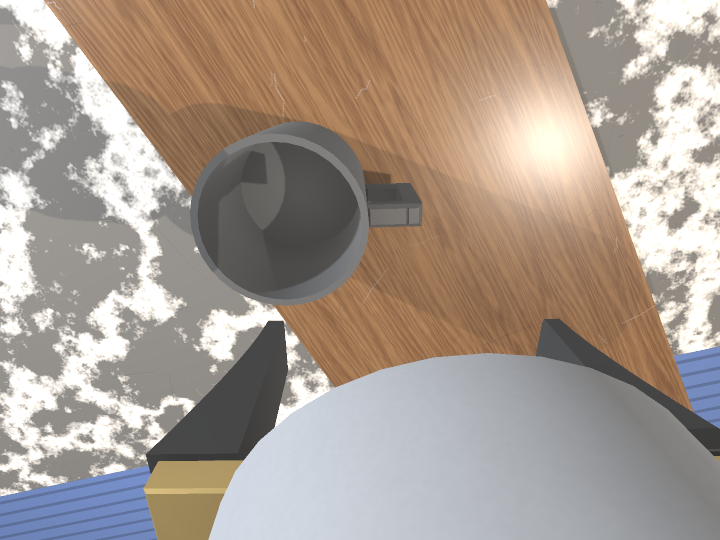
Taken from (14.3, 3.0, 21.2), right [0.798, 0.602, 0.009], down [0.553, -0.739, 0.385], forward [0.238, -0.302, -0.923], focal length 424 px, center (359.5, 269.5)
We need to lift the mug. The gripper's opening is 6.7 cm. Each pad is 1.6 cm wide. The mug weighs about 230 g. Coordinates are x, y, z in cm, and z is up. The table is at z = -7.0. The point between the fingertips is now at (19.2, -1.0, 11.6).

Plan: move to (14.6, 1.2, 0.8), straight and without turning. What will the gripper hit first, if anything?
The mug

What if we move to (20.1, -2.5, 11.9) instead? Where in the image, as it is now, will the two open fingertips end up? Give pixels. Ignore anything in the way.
(281, 407) and (525, 405)

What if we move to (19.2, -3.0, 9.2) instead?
(263, 348) and (465, 346)
